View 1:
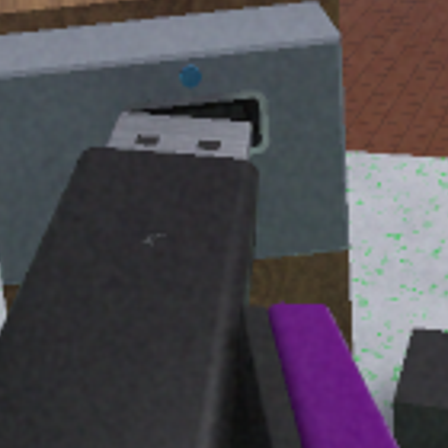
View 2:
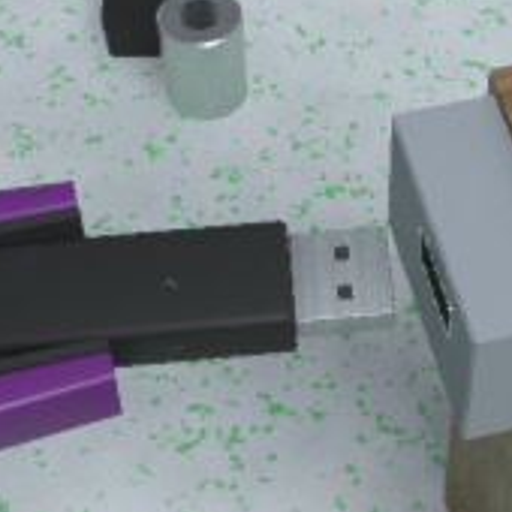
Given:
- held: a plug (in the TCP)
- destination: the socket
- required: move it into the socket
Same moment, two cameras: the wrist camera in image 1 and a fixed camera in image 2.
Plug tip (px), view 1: (184, 138)
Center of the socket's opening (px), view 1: (195, 128)
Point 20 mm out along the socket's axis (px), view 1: (213, 219)
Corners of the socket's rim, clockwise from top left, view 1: (127, 111), (258, 97), (262, 146), (132, 159)
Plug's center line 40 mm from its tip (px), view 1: (106, 427)
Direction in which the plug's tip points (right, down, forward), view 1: [0.16, -0.41, 0.90]
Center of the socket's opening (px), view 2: (435, 281)
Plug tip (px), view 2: (391, 277)
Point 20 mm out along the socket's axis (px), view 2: (274, 316)
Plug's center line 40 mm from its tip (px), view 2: (58, 306)
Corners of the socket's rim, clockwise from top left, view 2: (421, 229), (450, 311), (448, 334), (420, 253)
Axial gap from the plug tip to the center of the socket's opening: 5.2 mm
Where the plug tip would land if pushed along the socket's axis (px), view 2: (432, 268)
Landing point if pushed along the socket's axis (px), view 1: (181, 118)
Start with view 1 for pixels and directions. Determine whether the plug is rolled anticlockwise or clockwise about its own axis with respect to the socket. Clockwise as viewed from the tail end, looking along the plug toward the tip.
Clockwise
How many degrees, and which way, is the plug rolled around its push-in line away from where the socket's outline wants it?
7.2° clockwise.
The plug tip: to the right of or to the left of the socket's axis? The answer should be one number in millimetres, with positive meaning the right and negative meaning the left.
-1.2
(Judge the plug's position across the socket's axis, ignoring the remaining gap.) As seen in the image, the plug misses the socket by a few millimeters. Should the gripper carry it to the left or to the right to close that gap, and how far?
To the right, 1.2 mm
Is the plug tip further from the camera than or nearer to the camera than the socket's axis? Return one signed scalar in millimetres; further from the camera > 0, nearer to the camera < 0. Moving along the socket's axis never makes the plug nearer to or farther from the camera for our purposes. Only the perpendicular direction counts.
-1.3
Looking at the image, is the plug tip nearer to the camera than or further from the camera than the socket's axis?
Nearer
